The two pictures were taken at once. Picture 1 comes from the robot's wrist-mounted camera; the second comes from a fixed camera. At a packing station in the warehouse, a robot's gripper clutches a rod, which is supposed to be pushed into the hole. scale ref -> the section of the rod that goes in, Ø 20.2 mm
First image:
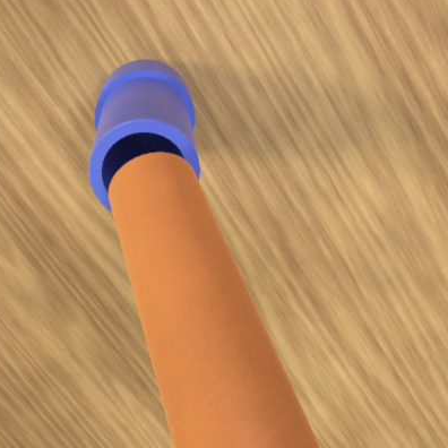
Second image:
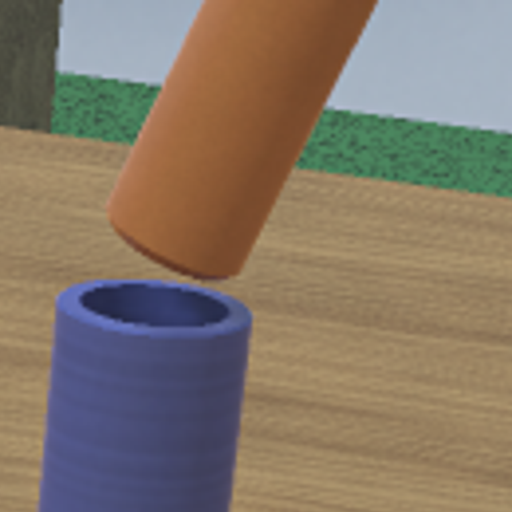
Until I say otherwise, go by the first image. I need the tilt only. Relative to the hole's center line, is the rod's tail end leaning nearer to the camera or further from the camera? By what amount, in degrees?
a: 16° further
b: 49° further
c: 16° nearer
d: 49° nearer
a
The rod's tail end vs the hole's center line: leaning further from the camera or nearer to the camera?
Further
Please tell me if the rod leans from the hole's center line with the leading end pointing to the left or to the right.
Left
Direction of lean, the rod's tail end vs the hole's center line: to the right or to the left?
Right
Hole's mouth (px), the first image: [144, 173]
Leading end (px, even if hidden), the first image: [151, 184]
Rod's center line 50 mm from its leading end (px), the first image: [218, 374]
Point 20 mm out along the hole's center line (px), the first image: [143, 209]
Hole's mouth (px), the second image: [155, 305]
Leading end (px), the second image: [167, 248]
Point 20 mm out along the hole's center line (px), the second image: [170, 154]
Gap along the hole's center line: 7.4 mm
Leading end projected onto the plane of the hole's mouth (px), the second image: [162, 303]
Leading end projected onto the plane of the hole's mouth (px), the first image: [150, 172]
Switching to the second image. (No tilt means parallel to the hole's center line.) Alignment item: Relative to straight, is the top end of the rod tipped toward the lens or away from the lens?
The top end is tipped 3° toward the lens.
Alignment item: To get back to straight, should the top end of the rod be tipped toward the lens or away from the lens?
The top end should be tipped 3° away from the lens.
